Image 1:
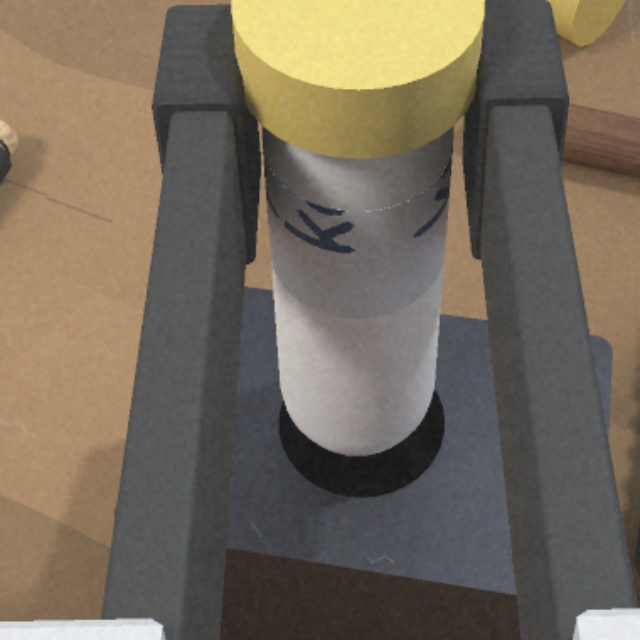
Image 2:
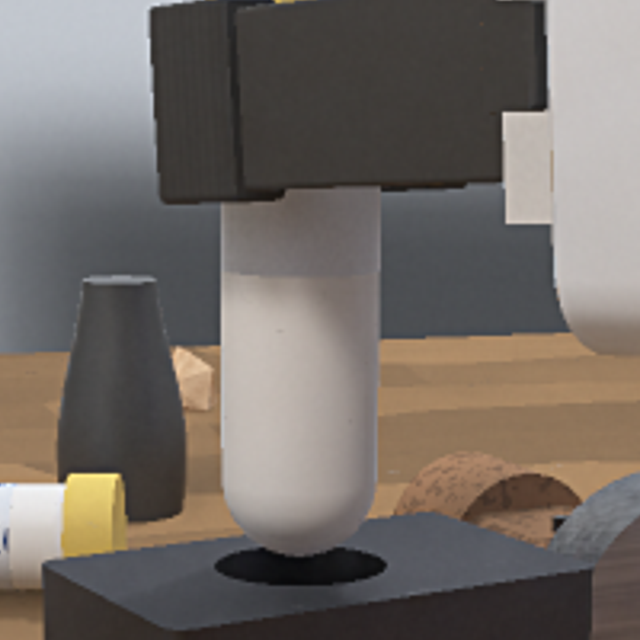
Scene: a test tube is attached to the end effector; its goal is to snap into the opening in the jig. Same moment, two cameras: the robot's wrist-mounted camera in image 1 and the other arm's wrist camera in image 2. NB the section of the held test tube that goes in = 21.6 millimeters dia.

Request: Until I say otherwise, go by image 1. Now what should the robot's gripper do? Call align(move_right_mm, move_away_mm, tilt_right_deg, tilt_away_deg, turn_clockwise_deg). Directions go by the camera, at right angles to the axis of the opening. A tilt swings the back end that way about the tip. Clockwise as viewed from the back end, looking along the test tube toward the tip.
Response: align(0.6, 0.4, 0, 0, 0)
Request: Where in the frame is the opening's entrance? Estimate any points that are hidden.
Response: (361, 420)
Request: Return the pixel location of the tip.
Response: (357, 416)
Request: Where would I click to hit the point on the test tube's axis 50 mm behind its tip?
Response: (357, 191)
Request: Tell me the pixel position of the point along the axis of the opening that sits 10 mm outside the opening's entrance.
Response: (361, 383)
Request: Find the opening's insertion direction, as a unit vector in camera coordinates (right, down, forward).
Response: [0.00, 0.71, 0.71]
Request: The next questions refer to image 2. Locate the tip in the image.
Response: (299, 552)
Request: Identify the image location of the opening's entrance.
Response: (300, 564)
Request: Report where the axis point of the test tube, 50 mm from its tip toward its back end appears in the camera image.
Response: (300, 192)
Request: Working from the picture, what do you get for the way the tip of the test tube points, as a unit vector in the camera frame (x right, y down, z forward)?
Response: [-0.01, 0.98, 0.20]
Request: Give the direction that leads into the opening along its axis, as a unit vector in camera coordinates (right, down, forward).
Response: [0.00, 0.98, 0.20]
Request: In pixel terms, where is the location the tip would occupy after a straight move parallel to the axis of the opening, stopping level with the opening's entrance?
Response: (299, 566)
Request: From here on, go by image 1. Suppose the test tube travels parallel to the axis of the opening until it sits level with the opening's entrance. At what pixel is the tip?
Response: (357, 423)
